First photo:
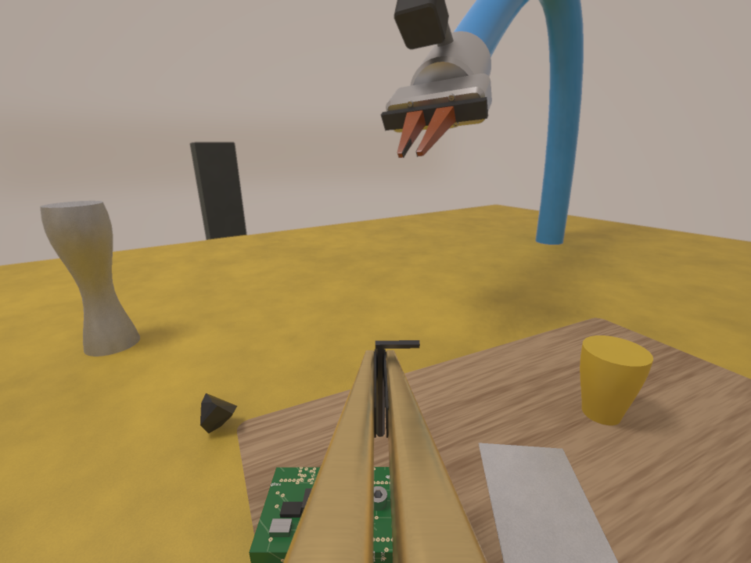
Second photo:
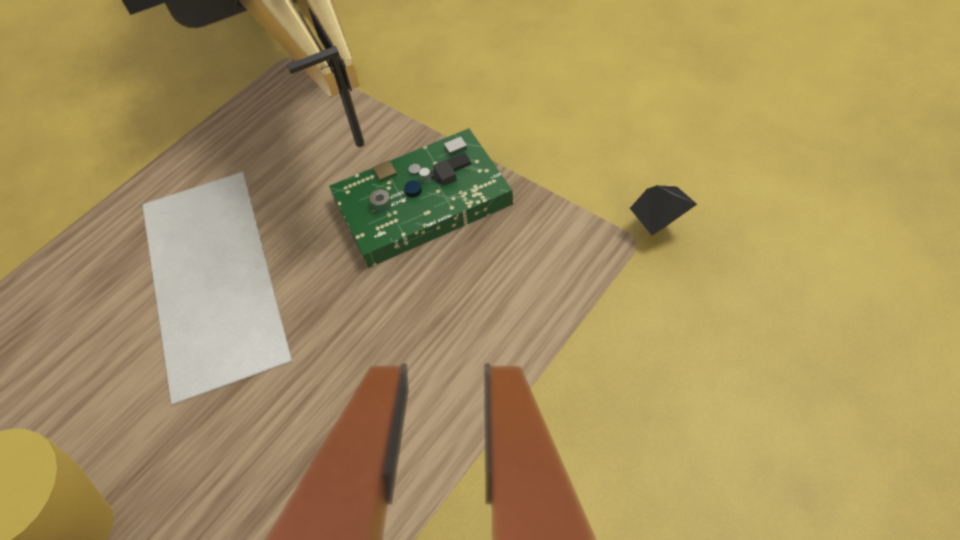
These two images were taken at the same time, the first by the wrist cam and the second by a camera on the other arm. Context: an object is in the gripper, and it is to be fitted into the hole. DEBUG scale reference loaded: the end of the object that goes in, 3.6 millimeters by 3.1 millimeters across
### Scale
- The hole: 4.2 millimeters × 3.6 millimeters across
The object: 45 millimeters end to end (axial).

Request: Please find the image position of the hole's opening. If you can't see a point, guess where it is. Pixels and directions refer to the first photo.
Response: [378, 494]
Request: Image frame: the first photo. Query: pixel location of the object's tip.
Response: [380, 434]
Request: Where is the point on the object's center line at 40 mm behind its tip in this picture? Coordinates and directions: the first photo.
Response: [379, 351]
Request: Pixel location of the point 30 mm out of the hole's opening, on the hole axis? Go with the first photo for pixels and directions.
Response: [377, 441]
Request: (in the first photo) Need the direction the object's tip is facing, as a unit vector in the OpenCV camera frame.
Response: [0.01, 0.94, 0.34]
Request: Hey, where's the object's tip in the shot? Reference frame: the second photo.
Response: [360, 144]
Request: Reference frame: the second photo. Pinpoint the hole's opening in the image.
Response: [379, 197]
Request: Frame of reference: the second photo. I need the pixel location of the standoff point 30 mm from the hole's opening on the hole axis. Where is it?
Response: [364, 147]
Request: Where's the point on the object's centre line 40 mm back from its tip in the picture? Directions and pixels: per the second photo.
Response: [334, 59]
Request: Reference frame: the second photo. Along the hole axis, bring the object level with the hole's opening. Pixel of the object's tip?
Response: [377, 199]
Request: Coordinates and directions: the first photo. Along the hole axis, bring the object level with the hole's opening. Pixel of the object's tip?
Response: [380, 492]
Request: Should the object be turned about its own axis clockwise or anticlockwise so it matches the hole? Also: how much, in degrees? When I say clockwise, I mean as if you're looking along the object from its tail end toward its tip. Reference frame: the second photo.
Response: Can't tell exactly from this view: somewhere between 24° clockwise and 10° anticlockwise. I'd look again from closer, or from another side.
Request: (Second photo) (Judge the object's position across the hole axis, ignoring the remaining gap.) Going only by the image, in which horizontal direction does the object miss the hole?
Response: Leftward
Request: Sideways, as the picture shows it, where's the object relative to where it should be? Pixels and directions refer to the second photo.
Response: Too far left
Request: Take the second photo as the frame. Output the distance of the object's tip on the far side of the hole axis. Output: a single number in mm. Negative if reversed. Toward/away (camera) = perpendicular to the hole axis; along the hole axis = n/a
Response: -1.0
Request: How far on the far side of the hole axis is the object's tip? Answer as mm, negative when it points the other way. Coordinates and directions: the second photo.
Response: -1.0
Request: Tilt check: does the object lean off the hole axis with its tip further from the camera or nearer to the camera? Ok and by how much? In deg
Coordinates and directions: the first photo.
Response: 0°
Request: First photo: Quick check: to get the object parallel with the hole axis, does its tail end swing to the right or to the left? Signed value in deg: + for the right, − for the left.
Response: 0
